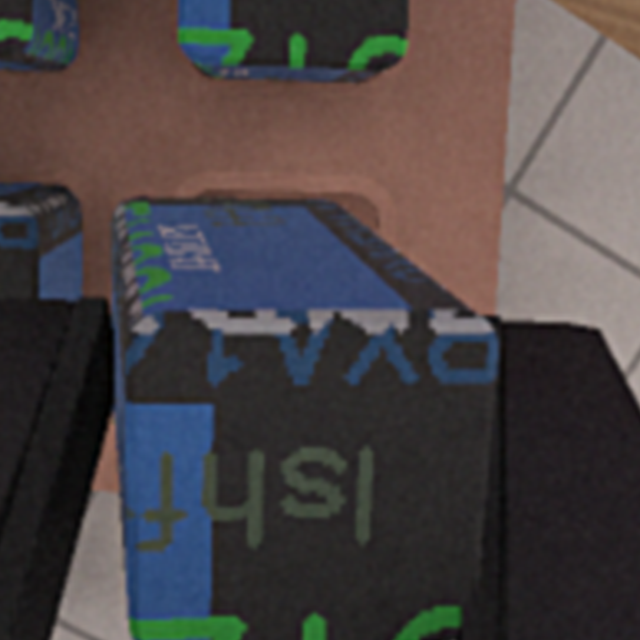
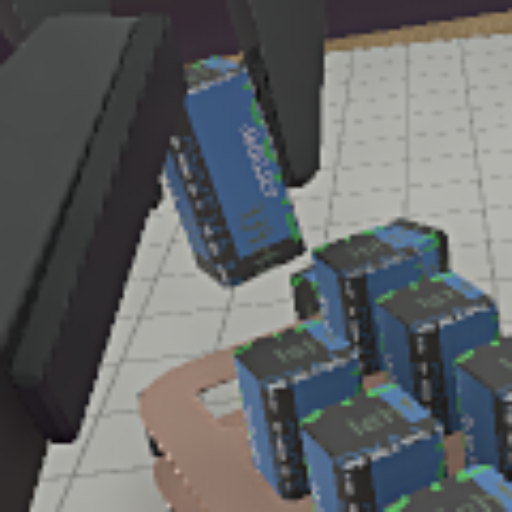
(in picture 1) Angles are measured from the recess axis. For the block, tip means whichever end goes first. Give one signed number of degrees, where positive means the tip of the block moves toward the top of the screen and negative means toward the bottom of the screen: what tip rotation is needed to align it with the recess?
-5

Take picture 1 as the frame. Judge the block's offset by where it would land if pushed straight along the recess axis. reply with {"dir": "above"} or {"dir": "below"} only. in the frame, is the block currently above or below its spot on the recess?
{"dir": "above"}

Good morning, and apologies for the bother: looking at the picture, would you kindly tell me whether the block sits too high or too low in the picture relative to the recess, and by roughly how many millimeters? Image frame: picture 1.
Too high, by 2 mm

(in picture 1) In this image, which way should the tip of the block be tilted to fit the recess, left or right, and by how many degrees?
Right, 7 degrees

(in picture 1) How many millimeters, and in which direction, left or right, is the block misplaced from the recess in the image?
5 mm, left
